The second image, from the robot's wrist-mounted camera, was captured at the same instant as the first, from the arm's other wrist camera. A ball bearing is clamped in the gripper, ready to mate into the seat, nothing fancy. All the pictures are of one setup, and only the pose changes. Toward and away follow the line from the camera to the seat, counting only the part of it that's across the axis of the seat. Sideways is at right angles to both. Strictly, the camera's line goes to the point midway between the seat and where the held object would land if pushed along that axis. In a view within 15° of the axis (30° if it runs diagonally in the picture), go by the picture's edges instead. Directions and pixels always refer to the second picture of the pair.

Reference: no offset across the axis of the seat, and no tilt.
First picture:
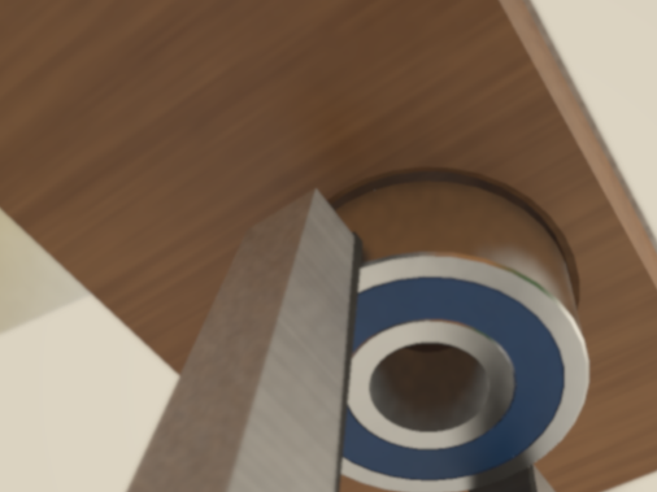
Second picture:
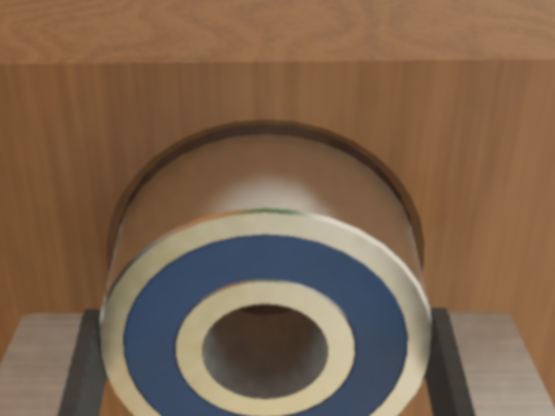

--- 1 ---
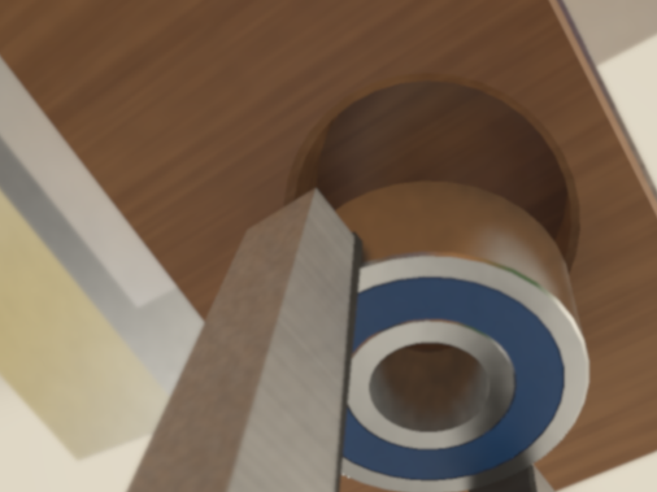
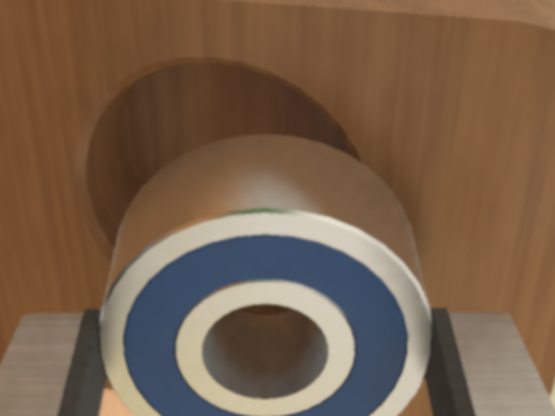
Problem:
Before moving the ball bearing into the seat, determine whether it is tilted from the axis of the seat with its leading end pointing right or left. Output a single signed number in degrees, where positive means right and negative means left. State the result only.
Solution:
-12
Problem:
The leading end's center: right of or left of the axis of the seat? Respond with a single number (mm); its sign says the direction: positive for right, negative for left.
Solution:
7.5
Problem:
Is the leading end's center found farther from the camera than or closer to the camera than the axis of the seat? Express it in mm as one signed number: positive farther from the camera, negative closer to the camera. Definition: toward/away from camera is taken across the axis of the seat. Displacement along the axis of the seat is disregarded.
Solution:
0.7
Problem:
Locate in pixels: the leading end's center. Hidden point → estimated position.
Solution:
x=264, y=271
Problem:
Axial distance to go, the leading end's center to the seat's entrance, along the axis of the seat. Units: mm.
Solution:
6.4 mm
